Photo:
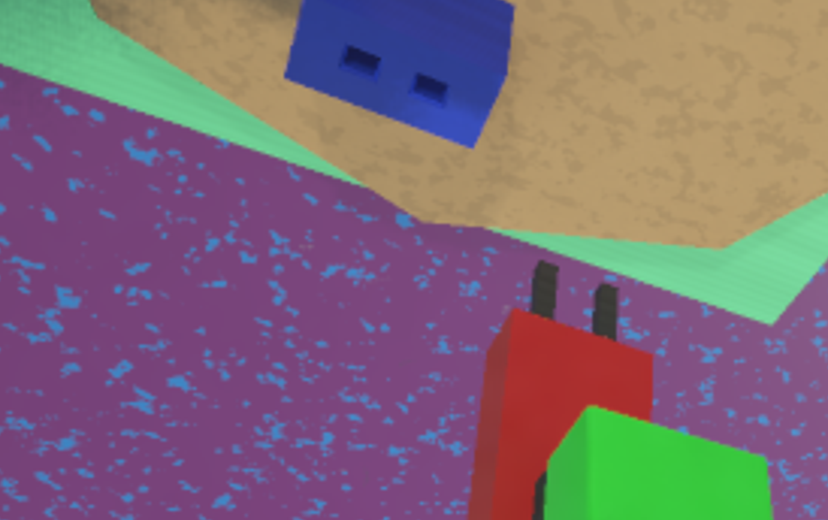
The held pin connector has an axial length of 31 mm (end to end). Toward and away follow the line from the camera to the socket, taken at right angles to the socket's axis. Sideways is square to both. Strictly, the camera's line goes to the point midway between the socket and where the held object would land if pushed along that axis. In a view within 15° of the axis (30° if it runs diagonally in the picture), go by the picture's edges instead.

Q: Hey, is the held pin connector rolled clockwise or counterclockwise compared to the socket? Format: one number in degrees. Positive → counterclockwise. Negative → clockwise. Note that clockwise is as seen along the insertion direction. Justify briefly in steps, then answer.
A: Across its tip, its midline runs from [536, 265] to [615, 293]
Matched to the socket, that would run from [536, 265] to [615, 292]
So it's rolled about 1° clockwise
Answer: -1
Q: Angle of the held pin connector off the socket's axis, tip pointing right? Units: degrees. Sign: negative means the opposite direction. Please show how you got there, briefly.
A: Tip at [576, 279]
10 mm back along its center line: [569, 372]
If it were straight, that would be at [569, 376]
The difference has a component of 0.8 px left
At about 13.44 px/mm, that's 0.8 / 13.44 = 0.1 mm
Its back end leans asin(0.1 / 10) = 1° that way, so its tip points right
Answer: +1
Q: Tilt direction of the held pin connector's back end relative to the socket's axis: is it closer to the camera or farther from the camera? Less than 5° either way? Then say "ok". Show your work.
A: If it were straight, the held pin connector would be seen about 50° from end-on
It's seen about 47° from end-on
Its back end leans 50 - 47 = 3° closer to the camera, so its tip points farther from the camera
Answer: ok
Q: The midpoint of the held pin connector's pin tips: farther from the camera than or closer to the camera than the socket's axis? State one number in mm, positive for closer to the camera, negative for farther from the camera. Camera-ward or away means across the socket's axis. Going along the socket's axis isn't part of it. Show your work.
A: Tip at [576, 279], socket at [396, 77]
Gap along the axis ≈ 14.0 mm
Pushed straight in, it lands at [585, 157]
Its miss has a component of 32.4 px farther from the camera
Scale that way ≈ 8.62 px/mm
Offset = 32.4 / 8.62 = 3.8 mm
Answer: -3.8
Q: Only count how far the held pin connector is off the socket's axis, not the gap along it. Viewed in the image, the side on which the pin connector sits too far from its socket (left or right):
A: Right
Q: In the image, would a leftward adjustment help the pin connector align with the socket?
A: Yes
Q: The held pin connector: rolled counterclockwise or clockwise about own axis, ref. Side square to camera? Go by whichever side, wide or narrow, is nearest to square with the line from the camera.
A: Clockwise
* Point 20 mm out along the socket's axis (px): [363, 268]
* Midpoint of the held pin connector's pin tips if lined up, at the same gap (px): [373, 207]
